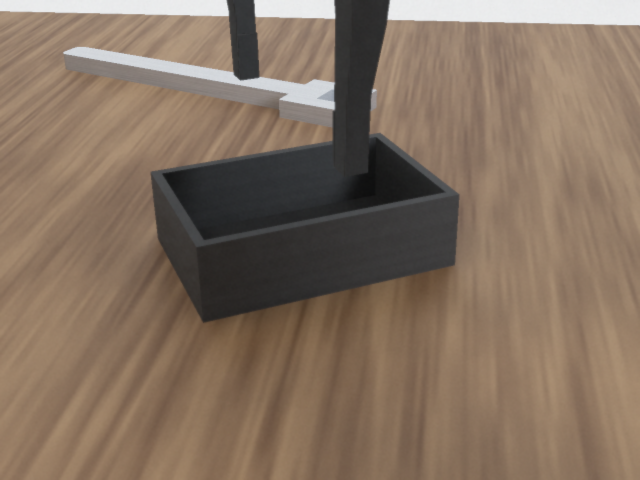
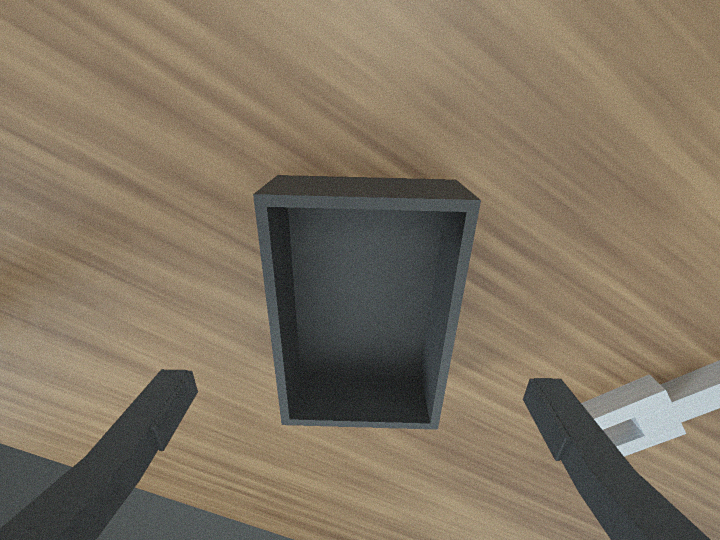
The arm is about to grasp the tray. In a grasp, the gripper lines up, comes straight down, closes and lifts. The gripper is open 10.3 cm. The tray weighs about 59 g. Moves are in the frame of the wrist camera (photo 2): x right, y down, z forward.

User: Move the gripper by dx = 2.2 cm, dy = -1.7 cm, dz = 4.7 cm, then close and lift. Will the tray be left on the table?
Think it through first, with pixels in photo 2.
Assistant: Open fingertips: (295, 309) and (522, 314)
Their height above the table: 1.3 cm
Way in: a finger hits the tray at (279, 328).
Answer: Yes

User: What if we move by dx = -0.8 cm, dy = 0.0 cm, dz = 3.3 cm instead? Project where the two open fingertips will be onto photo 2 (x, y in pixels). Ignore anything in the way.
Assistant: (216, 354) and (466, 359)

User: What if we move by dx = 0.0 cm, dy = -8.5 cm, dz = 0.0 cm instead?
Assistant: (195, 110) and (525, 116)

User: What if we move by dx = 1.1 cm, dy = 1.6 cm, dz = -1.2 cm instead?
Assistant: (215, 452) and (588, 461)

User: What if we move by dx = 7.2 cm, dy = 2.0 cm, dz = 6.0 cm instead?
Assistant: (401, 379) and (610, 384)
